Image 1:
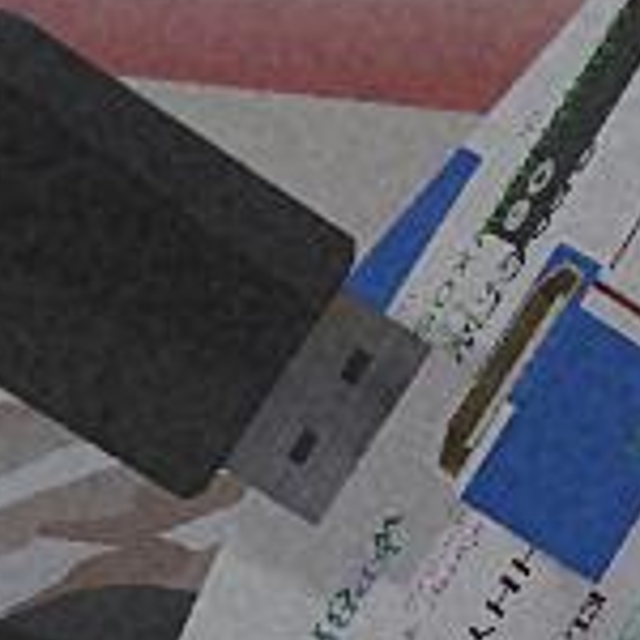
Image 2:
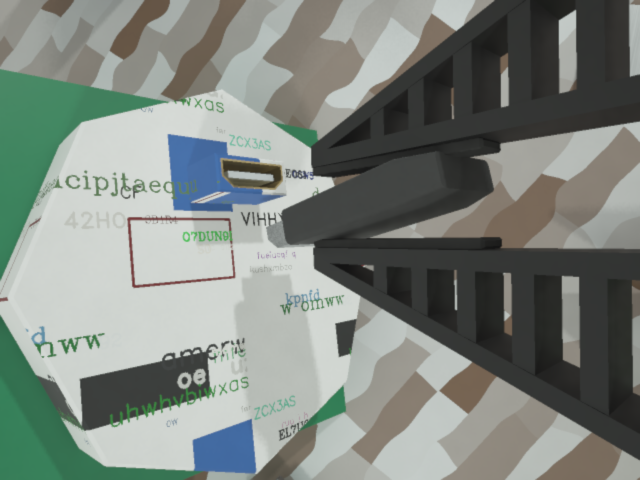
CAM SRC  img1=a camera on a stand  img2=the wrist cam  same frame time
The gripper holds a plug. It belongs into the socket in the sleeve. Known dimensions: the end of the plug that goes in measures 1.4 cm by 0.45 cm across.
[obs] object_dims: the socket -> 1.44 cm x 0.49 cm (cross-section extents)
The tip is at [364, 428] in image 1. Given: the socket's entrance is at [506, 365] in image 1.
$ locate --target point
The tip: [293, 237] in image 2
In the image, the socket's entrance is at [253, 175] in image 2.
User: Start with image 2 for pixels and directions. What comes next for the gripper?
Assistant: Swing the plug's tail end 5.9 degrees toward the bottom of the picture, pivoting on its tip. Shift the plug 1.5 cm toward the top of the picture and 0.5 cm nearer to the camera. Then guide it straight in.
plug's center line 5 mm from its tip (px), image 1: [308, 392]
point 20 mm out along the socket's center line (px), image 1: [257, 206]
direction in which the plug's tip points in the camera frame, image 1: [0.71, 0.56, 0.43]
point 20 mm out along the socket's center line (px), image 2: [319, 149]
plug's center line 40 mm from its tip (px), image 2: [453, 177]
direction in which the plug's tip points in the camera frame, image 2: [-0.66, 0.22, 0.72]
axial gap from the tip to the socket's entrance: 0.0 cm
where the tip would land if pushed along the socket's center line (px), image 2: [292, 237]
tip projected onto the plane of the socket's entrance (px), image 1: [370, 431]
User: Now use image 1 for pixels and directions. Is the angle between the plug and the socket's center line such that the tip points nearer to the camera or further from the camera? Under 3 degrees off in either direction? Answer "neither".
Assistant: further
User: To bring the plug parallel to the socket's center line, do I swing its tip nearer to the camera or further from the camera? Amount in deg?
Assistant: nearer, 5.8 degrees
